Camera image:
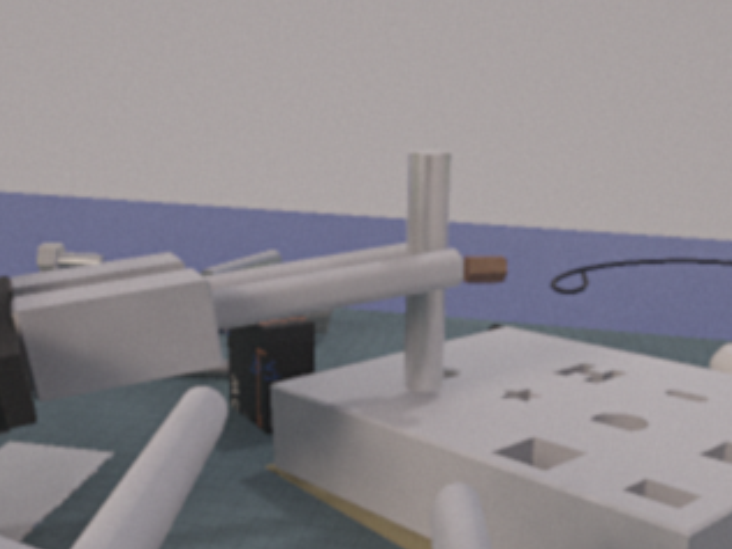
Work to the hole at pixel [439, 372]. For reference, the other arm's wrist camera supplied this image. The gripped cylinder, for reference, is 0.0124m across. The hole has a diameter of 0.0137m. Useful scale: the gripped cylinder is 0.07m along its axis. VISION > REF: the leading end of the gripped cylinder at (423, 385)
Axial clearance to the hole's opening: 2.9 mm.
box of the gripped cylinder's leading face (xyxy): [403, 380, 442, 391]
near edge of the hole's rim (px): (439, 377)
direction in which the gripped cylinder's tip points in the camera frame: [0.00, 0.91, 0.42]
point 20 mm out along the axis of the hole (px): (440, 314)
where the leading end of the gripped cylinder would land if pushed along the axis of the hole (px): (423, 394)
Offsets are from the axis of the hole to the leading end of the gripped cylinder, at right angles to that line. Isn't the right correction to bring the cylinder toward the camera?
No
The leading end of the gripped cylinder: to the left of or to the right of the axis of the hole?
left
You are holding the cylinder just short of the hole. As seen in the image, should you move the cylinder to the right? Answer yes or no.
Yes
